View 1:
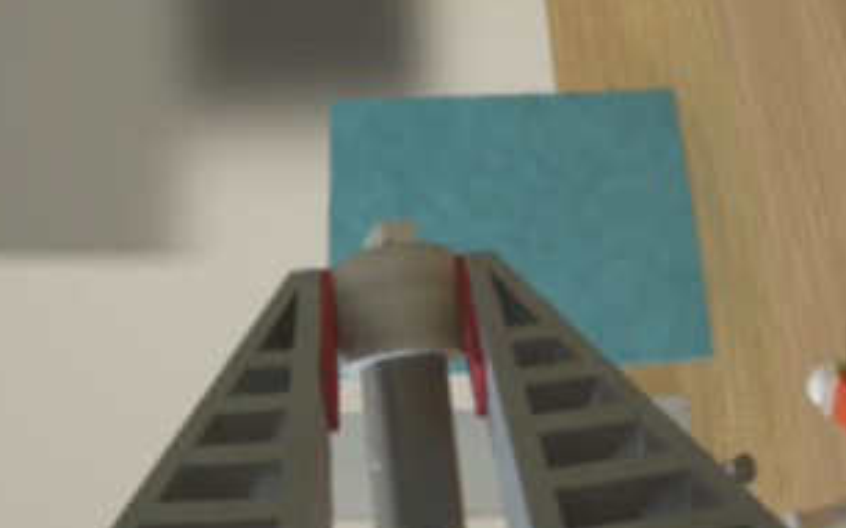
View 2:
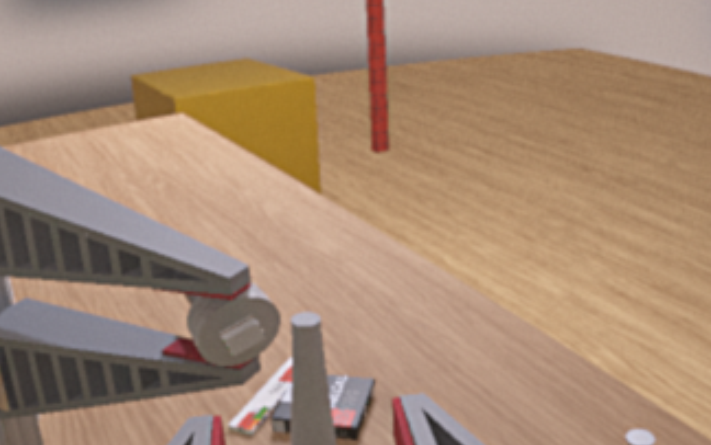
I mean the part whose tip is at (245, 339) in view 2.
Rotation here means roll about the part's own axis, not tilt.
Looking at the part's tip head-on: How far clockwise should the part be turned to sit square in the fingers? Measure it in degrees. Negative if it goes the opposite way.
19
